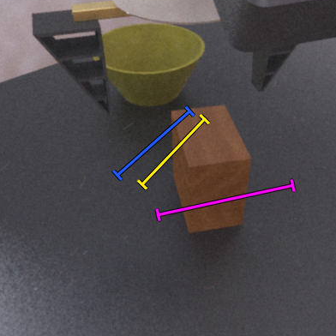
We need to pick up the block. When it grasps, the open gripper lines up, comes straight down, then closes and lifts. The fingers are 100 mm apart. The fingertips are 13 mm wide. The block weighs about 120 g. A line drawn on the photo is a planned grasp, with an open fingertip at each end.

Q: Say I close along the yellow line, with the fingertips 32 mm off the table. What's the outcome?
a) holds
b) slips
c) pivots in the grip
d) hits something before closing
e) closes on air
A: b
